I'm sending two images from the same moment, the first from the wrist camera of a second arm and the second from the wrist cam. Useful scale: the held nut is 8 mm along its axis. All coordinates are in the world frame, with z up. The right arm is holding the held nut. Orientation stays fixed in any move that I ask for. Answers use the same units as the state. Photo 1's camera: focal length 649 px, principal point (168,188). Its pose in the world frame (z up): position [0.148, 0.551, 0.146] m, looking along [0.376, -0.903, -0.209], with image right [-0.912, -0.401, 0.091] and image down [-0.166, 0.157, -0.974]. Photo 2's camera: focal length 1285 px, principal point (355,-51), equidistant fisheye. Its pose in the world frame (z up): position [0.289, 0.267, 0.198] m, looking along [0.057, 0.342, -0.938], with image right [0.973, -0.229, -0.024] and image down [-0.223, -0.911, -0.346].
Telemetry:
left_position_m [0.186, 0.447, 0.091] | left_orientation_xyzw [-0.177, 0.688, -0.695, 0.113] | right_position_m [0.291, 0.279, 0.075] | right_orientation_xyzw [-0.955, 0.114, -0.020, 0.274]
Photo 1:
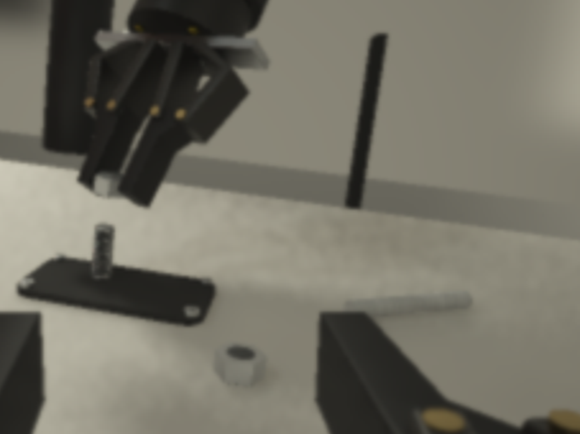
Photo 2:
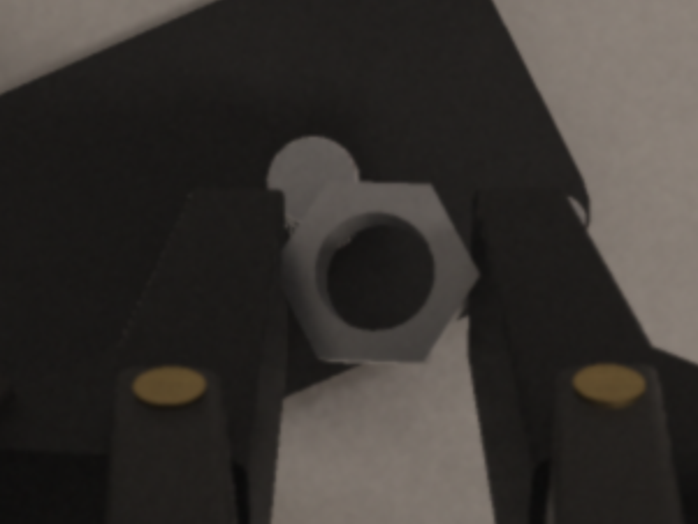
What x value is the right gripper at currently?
0.291

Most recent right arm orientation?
[-0.955, 0.114, -0.020, 0.274]

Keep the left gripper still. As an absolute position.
[0.186, 0.447, 0.091]
